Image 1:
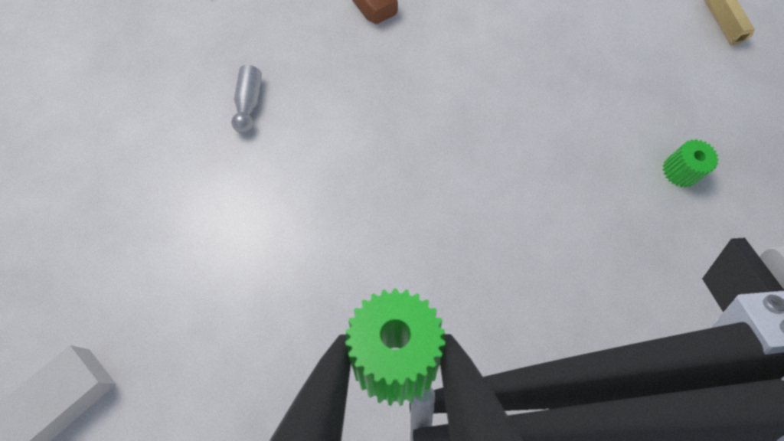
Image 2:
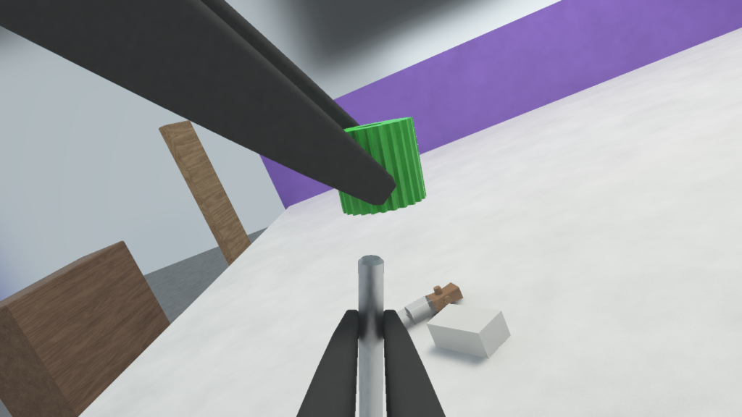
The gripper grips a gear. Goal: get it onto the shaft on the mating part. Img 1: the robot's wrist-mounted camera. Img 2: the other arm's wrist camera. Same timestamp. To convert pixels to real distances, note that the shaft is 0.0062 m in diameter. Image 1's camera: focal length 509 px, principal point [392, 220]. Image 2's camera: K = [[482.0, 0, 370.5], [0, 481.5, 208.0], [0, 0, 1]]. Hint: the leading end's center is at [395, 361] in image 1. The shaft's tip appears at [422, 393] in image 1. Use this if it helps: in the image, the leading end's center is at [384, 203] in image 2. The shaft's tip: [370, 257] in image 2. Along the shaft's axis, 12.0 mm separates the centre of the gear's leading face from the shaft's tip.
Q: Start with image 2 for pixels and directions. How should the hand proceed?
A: Swing the gear's back end 11° right, pivoting on its leading end. Shift the gear 3.2 mm left and 6.6 mm toward the camera. Then slide it straight on.
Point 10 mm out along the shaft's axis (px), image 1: [424, 375]
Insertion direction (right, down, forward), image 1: [0.02, 0.68, 0.73]
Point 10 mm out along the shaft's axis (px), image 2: [370, 217]
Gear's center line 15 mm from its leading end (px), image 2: [372, 143]
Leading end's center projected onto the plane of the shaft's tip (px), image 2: [384, 249]
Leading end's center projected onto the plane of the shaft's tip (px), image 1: [396, 383]
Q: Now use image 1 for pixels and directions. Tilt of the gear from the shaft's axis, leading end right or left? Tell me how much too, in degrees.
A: Left, 1°
